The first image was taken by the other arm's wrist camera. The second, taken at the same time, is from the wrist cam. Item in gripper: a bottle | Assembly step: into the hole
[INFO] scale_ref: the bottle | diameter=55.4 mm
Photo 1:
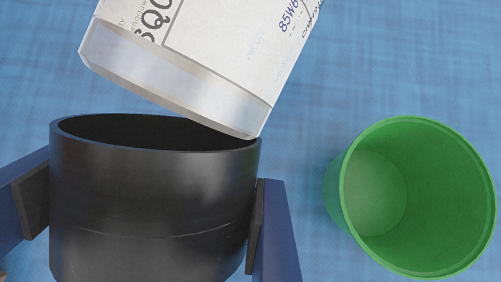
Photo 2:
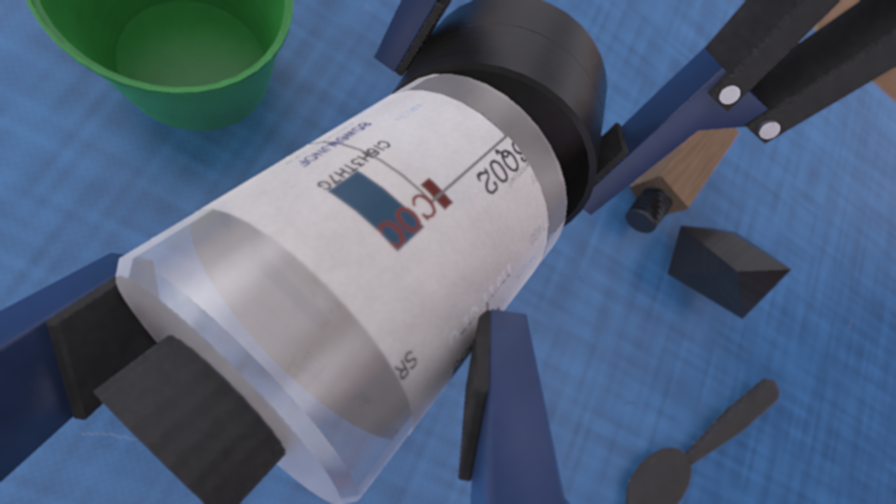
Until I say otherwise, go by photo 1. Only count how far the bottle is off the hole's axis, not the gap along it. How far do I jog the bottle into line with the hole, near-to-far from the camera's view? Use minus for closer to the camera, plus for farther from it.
+3.7 mm
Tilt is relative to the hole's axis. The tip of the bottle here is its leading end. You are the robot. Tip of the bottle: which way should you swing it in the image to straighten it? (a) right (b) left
a
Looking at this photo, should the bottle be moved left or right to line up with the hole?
It should be moved left.
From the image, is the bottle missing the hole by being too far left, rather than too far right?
No
